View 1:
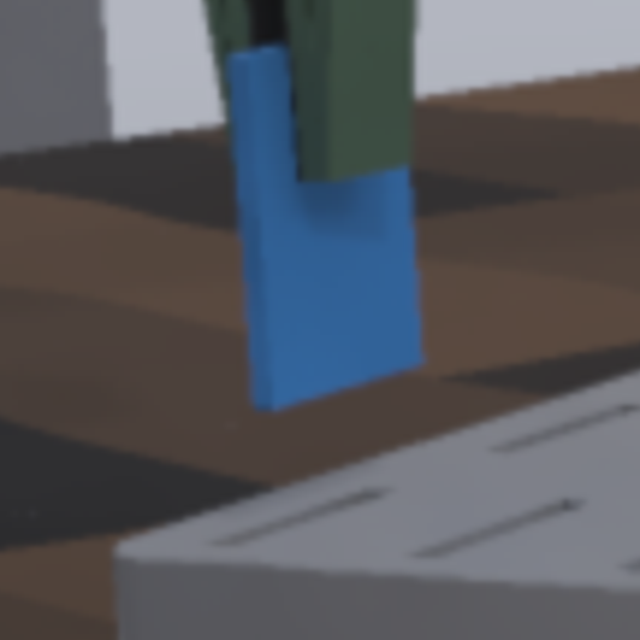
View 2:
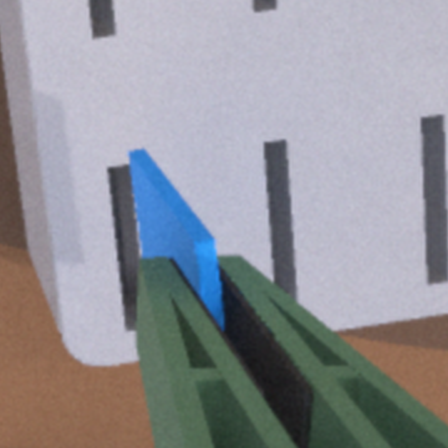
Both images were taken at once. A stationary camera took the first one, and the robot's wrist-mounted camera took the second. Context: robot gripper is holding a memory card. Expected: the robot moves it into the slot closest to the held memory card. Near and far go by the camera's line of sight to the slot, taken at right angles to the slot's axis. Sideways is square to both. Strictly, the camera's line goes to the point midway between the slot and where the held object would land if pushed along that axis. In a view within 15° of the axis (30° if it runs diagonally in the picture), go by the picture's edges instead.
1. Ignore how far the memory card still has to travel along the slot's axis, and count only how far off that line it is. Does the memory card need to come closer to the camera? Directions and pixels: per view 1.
Yes.

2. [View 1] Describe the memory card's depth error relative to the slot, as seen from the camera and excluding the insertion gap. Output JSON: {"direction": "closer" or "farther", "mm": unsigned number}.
{"direction": "farther", "mm": 5}

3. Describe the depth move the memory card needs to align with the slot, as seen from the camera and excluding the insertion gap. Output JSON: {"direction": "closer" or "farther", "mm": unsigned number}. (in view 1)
{"direction": "closer", "mm": 5}

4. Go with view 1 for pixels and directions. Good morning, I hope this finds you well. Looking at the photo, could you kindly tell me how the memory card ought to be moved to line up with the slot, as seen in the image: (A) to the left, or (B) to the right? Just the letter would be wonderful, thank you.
A

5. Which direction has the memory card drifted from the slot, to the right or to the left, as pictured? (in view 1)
It has drifted to the right.

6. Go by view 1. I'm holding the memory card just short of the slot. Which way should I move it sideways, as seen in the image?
Left.
